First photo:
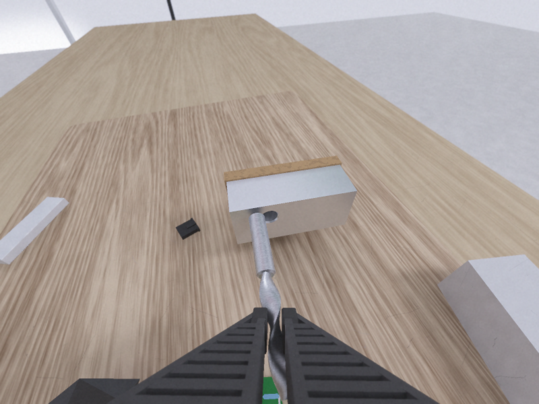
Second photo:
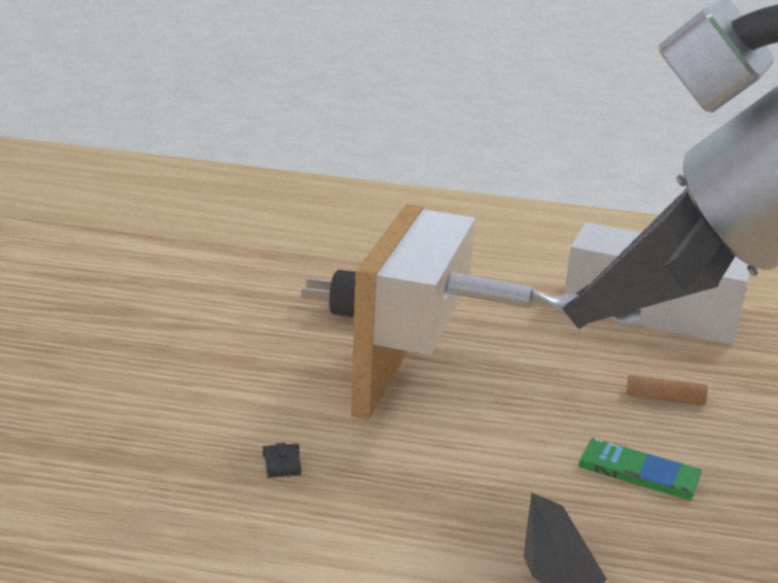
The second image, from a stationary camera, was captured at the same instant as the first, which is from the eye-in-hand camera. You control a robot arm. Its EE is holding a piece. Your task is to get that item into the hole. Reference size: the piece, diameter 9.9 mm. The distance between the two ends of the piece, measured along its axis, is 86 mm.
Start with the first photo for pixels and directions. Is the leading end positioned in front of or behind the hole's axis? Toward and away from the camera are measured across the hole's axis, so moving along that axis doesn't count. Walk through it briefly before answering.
The first photo: leading end at (256, 216), hole at (269, 217)
The second photo: leading end at (449, 282), hole at (447, 285)
Let g be the gap along the axis, d the offset away from the first photo's camera, and s the offset to the right in the first photo
s ≈ -8.2 mm
In the first photo it looks -2.2 mm out along the axis: 0.78 g + 0.62 d + 0.02 s = -2.2
In the second photo it looks -1.2 mm across the axis (down is positive): 0.85 d - 0.53 s = -1.2
Solving: g = 2.6 mm, d = -6.5 mm
Answer: In front
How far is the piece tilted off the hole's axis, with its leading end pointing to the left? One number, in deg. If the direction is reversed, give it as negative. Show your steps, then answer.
Leading end at (256, 216)
50 mm back along its center line: (270, 298)
If it were straight, that would be at (272, 297)
The difference has a component of 2.6 px to the left
At about 2.13 px/mm, that's 2.6 / 2.13 = 1.2 mm
Its tail end leans asin(1.2 / 50) = 1° that way, so its leading end points to the right
Answer: -1
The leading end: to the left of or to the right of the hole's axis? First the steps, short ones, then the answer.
Leading end at (256, 216), hole at (269, 217)
Gap along the axis ≈ 2.7 mm
Pushed straight in, it lands at (255, 213)
Its miss has a component of 12.9 px to the left
Scale that way ≈ 1.57 px/mm
Offset = 12.9 / 1.57 = 8.2 mm
Answer: Left
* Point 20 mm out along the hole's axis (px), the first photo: (276, 242)
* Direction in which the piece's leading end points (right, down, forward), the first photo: [-0.17, -0.72, 0.67]
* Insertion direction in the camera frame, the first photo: [-0.19, -0.72, 0.67]
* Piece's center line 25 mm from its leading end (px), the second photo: (502, 292)
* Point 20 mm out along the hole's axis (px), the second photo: (489, 292)
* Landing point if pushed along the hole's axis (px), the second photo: (443, 281)
